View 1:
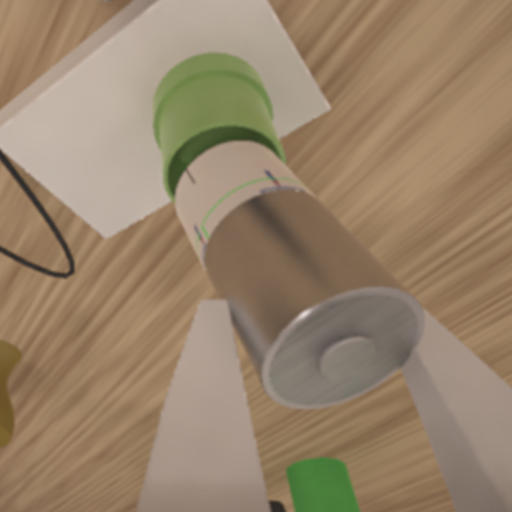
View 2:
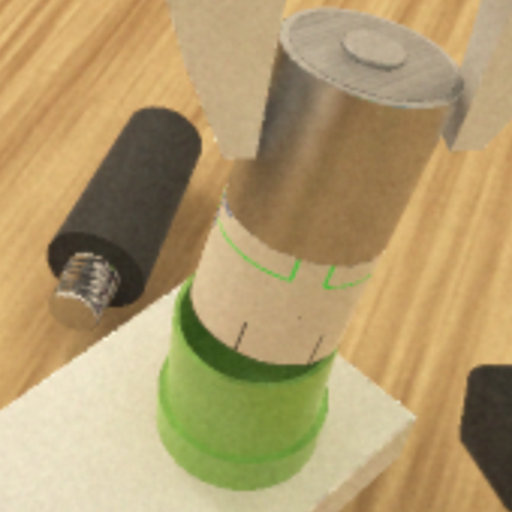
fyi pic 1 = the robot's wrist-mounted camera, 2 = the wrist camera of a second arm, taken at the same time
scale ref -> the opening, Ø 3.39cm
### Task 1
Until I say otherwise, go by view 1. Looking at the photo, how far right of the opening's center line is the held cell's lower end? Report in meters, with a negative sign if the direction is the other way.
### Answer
0.000
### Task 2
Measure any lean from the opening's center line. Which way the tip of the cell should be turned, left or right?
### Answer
It should be turned to the right.
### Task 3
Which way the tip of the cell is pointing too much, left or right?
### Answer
It points too much to the left.
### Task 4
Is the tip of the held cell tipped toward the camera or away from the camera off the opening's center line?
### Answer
Away
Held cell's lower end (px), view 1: (229,192)
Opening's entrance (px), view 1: (223,174)
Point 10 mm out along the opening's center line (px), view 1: (228,196)
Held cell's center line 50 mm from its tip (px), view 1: (315,313)
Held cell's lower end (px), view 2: (266,309)
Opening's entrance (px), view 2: (256,318)
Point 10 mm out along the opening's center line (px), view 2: (262,289)
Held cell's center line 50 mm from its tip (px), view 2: (350,107)
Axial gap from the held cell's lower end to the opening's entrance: 0.006 m
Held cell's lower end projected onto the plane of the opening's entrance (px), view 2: (263,325)
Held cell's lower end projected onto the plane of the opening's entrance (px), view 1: (226,180)
